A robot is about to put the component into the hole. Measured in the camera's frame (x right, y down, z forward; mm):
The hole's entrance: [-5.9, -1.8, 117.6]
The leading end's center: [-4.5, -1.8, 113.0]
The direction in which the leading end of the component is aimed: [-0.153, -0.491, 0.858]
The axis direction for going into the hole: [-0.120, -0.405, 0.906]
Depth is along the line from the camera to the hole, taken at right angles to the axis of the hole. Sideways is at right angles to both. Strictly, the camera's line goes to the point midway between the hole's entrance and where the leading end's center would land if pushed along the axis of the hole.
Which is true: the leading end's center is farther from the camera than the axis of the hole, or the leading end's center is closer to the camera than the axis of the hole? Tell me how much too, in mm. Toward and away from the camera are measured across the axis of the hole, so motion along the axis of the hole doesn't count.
Closer, 1.7 mm
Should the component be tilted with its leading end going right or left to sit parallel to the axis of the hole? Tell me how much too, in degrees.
Right, 1°
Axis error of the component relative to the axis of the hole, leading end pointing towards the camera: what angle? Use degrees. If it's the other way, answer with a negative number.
6
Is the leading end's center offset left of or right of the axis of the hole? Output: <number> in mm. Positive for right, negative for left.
1.2
